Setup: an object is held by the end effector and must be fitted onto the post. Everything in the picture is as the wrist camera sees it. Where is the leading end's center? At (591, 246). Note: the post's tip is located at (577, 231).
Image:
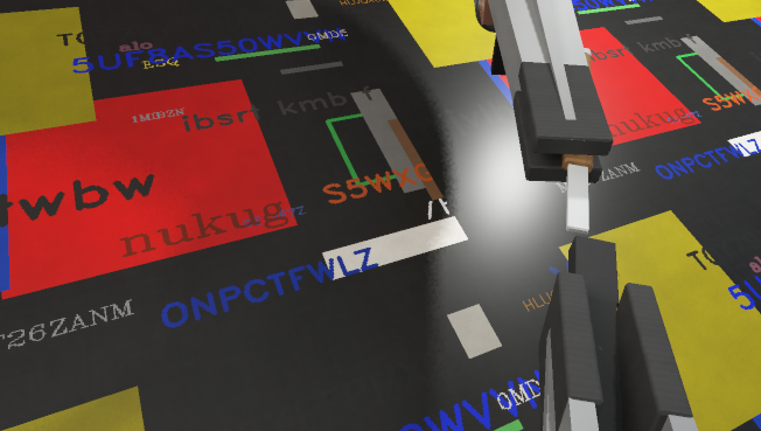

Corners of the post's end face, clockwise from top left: (567, 226), (589, 230), (587, 235), (565, 231)
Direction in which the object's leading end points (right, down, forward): [0.10, -0.74, 0.67]
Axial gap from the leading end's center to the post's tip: 4 mm
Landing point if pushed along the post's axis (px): (591, 233)
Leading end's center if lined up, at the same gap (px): (577, 243)
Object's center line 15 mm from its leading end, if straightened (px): (592, 296)
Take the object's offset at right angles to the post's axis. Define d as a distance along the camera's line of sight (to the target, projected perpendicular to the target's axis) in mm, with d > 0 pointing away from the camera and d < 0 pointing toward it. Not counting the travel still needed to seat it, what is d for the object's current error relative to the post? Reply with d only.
1
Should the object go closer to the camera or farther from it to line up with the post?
Closer
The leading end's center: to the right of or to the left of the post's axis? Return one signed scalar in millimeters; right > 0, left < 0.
3
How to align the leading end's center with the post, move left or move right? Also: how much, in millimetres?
3 mm left
